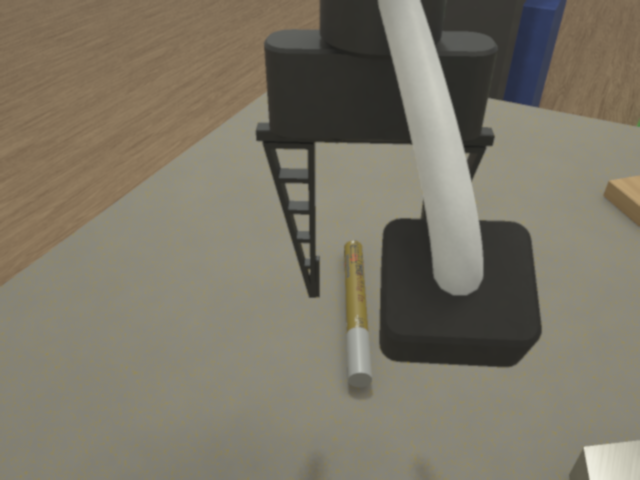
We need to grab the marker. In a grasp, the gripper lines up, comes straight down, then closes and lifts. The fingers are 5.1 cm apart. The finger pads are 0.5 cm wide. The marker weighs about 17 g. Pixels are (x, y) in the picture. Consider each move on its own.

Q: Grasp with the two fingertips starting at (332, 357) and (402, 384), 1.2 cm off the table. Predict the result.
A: It slips out of the fingers as they lift.

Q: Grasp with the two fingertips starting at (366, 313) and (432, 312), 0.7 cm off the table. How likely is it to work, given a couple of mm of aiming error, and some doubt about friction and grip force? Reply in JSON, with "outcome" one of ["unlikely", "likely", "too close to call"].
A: {"outcome": "unlikely"}

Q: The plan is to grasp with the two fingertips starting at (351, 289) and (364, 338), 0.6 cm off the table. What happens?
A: A finger hits the marker on the way in.
